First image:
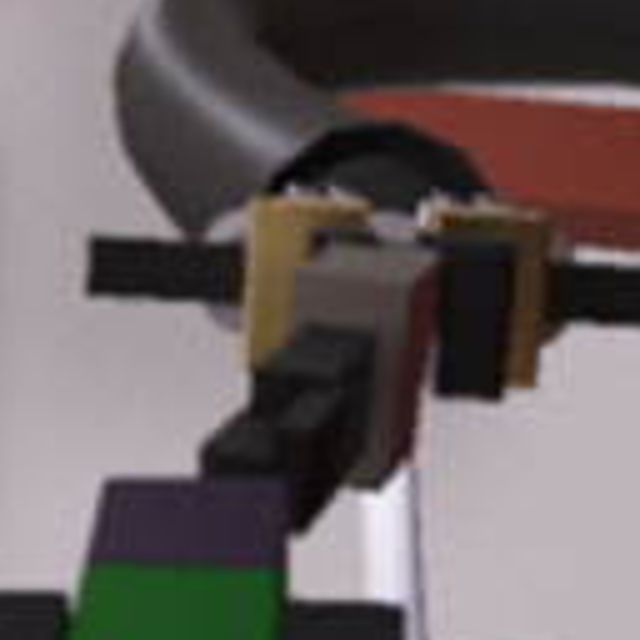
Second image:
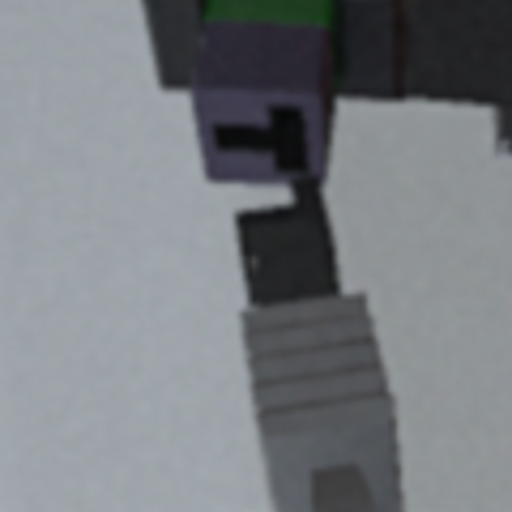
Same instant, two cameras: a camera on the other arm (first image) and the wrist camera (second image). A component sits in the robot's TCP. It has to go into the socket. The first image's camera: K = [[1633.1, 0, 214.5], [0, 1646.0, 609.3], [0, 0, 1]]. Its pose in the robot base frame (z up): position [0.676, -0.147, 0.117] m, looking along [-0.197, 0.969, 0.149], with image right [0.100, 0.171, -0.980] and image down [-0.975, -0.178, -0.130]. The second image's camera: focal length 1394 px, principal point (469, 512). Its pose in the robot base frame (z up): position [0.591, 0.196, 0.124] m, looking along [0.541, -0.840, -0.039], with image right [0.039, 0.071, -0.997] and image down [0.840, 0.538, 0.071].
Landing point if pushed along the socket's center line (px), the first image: (242, 556)
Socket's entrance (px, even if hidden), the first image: (198, 556)
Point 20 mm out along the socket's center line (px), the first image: (214, 445)
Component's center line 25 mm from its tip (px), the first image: (315, 410)
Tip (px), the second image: (279, 218)
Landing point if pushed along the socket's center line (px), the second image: (290, 142)
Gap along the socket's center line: 14 mm
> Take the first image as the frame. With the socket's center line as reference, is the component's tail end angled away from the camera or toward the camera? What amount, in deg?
Away, 12°
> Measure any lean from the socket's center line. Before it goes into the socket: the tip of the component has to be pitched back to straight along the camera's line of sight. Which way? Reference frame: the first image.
Away from the lens
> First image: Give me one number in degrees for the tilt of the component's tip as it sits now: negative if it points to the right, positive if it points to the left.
+16°
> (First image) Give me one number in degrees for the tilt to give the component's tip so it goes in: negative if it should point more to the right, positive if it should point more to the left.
-16°
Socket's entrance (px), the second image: (260, 140)
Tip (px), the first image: (250, 476)
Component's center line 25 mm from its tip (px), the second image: (302, 332)
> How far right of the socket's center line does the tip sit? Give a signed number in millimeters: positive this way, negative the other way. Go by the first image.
+4
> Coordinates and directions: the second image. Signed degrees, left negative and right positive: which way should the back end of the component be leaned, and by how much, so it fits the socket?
-11°
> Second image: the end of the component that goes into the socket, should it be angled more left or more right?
right
